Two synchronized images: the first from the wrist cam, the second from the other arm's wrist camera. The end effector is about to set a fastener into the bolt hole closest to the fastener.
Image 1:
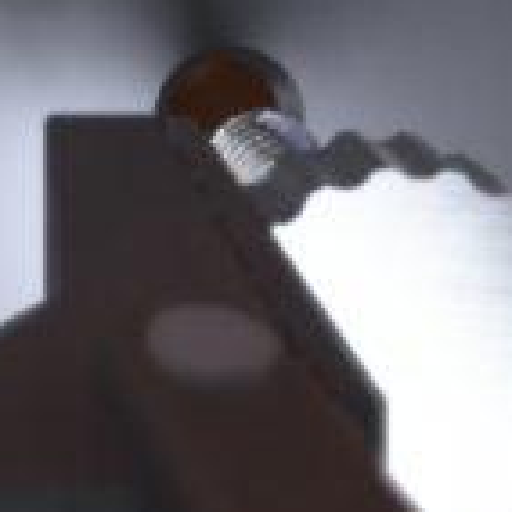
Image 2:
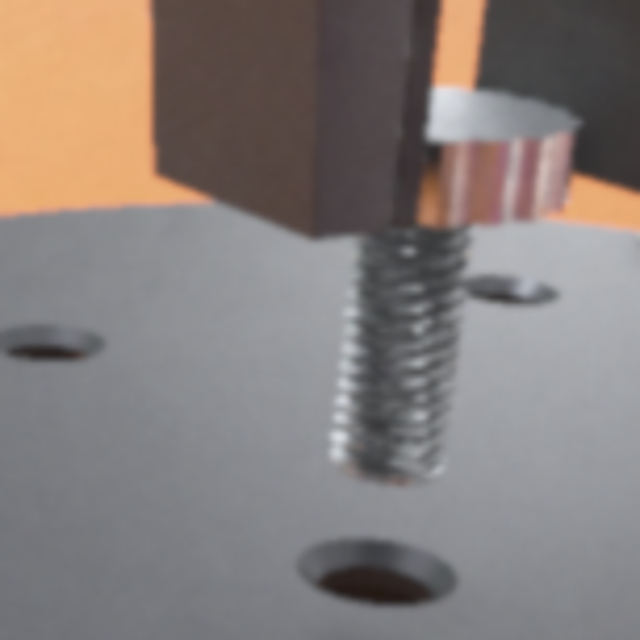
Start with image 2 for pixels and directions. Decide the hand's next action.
It's lined up and straight, so guide it straight in.
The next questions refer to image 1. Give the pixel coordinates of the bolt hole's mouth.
x=229, y=120
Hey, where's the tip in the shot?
x=261, y=164
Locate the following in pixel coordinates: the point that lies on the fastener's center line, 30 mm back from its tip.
x=407, y=360
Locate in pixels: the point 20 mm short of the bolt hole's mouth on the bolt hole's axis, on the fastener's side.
x=298, y=212
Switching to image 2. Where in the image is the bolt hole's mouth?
x=376, y=571
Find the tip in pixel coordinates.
x=386, y=465
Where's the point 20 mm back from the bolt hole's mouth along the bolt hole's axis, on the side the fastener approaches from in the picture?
x=400, y=358
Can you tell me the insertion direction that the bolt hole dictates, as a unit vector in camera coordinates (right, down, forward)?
[-0.04, 0.92, 0.38]
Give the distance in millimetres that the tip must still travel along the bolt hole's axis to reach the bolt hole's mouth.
10.2 mm
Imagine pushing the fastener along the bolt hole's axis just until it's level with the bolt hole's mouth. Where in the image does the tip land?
x=374, y=570
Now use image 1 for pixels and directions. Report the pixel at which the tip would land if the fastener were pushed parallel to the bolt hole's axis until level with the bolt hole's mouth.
x=229, y=122
